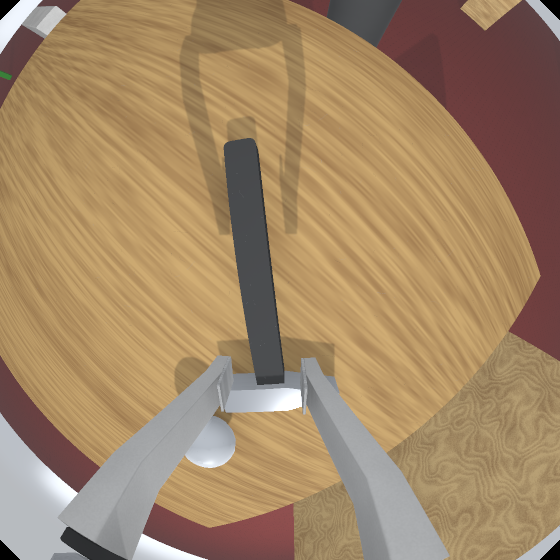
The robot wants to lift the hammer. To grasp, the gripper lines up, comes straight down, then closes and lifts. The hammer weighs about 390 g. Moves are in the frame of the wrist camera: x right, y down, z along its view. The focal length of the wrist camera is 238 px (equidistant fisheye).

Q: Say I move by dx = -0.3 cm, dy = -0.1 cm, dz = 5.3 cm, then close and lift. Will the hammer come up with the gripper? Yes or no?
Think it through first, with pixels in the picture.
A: Open fingertips: (241, 343) and (290, 344)
Their height above the table: 0.6 cm
Way in: clear.
The fingers overlap it by 1.2 cm from their tips.
Width at the pads: 2.3 cm
Once gripped, the pads press on it head-on.
Weight: about 390 g
Center of mass: (267, 380), 3.1 cm horizontally from the middle of where it's gripped
The pads can hold that.
Answer: Yes
